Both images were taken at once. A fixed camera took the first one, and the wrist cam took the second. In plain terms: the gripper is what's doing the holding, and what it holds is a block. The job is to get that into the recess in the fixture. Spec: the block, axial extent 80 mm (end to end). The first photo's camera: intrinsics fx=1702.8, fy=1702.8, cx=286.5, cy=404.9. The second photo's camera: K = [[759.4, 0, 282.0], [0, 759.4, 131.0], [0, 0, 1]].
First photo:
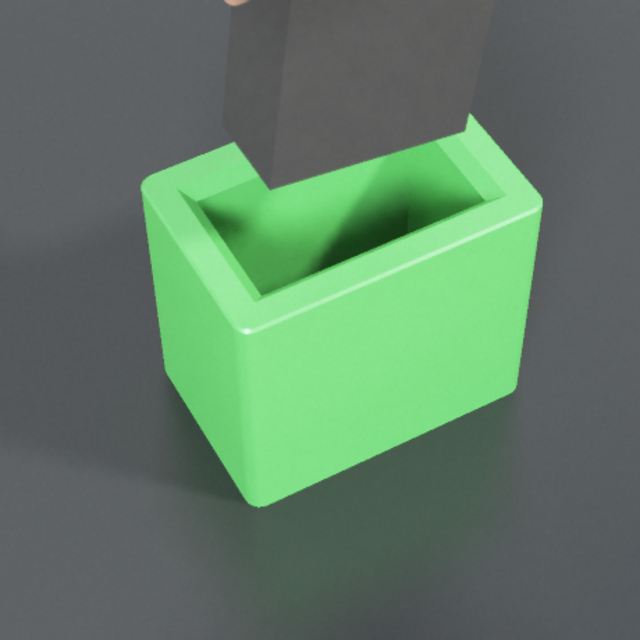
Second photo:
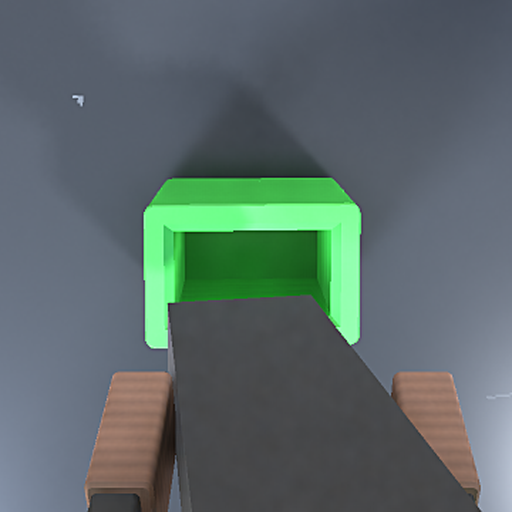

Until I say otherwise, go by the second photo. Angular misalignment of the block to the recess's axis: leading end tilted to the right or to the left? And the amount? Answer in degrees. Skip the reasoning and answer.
7° left

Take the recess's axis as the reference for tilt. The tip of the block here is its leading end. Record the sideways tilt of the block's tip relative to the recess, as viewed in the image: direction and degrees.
Left, 7°

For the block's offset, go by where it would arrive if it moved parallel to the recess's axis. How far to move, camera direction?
5.9 mm toward the camera.

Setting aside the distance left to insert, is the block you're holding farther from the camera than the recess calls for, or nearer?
Farther

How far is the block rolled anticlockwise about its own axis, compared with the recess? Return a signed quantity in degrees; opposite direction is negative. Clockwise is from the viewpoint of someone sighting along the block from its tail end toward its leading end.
0

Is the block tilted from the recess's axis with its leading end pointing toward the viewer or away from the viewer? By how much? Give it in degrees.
0°

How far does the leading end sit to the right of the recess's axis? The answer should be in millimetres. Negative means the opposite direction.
-3.0

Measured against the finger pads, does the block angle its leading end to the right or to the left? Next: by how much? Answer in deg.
11° left
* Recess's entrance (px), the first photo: (340, 191)
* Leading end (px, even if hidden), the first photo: (343, 133)
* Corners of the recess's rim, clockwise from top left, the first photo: (195, 191), (413, 104), (486, 191), (260, 286)
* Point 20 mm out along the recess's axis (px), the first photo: (341, 83)
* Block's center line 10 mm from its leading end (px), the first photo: (353, 71)
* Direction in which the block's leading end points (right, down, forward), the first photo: [-0.09, 0.64, 0.76]
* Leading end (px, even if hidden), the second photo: (239, 329)
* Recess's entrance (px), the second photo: (253, 276)
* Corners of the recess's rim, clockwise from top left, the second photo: (172, 233), (332, 231), (331, 318), (173, 321)
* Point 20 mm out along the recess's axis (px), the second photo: (254, 303)
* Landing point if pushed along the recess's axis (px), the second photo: (240, 302)
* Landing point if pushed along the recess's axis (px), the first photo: (343, 227)
